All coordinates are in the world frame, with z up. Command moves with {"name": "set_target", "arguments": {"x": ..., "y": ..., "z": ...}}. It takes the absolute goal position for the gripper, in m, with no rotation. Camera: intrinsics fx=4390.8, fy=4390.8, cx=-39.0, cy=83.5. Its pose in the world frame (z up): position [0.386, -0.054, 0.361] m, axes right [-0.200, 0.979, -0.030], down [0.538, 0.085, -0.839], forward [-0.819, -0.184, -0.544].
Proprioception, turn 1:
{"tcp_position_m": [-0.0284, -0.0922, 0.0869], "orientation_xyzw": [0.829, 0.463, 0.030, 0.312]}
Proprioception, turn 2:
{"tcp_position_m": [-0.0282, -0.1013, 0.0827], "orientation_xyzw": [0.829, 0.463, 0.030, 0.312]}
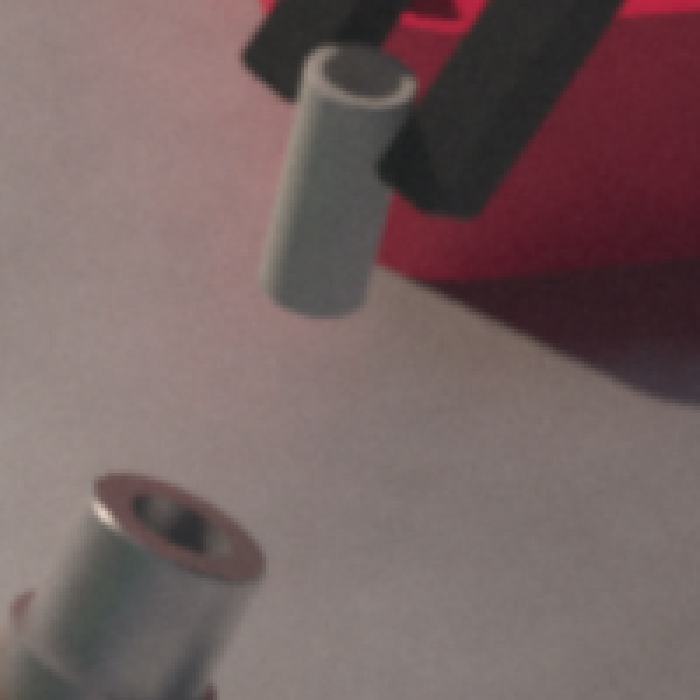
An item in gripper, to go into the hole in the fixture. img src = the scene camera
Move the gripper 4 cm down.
{"name": "set_target", "arguments": {"x": -0.0282, "y": -0.1013, "z": 0.0427}}
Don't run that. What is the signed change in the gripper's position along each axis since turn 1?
[0.0002, -0.0091, -0.0042]
